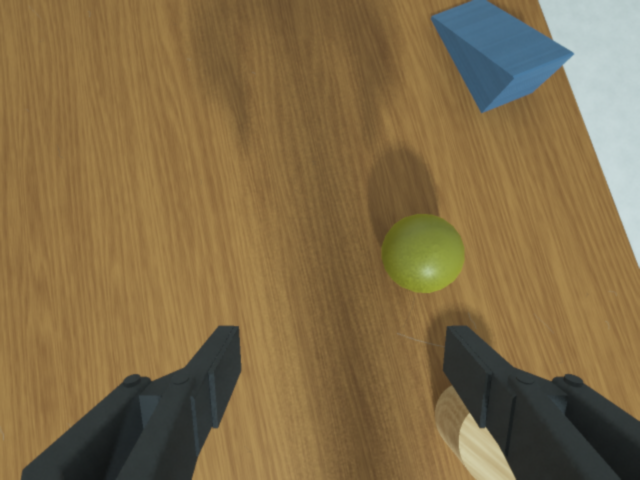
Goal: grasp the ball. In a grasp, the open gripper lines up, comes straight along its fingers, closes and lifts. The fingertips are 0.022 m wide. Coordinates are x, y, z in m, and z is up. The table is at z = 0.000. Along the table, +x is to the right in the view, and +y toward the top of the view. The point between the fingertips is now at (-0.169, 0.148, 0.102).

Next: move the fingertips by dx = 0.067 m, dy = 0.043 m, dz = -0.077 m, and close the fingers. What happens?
It's held firmly, and lifts cleanly.
